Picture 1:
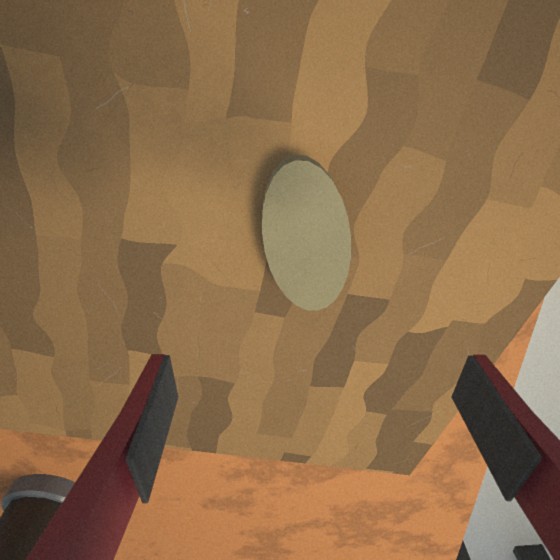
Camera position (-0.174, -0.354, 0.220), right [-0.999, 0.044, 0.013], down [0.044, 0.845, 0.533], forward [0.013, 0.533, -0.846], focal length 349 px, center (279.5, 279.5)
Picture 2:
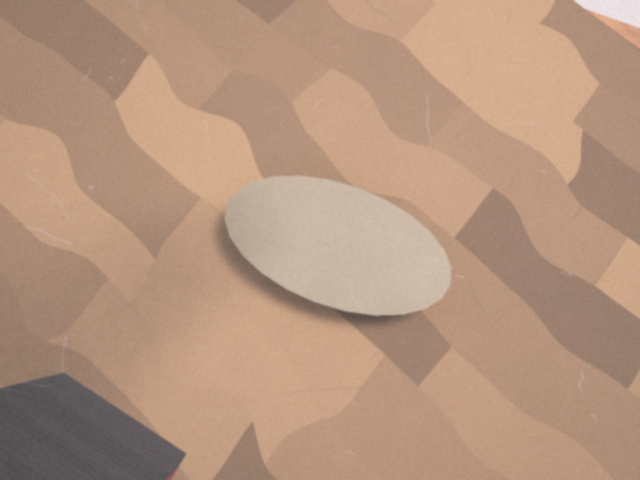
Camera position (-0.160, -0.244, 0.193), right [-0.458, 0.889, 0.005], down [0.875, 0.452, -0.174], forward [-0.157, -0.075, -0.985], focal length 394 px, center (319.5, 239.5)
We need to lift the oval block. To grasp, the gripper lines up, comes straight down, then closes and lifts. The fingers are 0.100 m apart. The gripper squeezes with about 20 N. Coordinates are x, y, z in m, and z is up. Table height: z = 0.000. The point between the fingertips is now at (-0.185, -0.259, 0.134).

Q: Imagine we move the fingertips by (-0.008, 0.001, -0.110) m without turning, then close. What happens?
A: The fingers miss it, and close on air.

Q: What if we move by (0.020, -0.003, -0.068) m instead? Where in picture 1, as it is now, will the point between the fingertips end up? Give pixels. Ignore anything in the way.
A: (265, 272)

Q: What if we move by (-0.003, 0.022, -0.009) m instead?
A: (321, 397)

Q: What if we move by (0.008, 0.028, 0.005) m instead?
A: (297, 438)

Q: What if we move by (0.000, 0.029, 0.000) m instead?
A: (316, 428)
